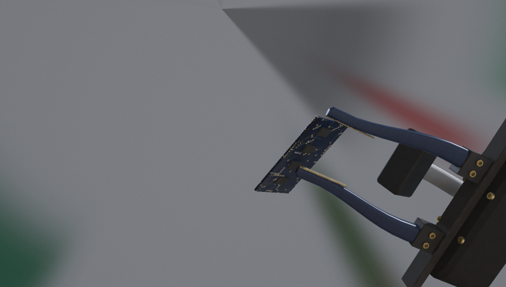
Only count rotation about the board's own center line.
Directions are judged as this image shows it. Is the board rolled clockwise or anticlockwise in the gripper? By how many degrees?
Clockwise, 15°
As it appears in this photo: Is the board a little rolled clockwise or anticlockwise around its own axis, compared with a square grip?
Clockwise
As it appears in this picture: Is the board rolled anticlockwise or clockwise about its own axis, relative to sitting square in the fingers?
Clockwise
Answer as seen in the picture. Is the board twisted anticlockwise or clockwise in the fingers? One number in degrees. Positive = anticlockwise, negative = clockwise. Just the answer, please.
-15
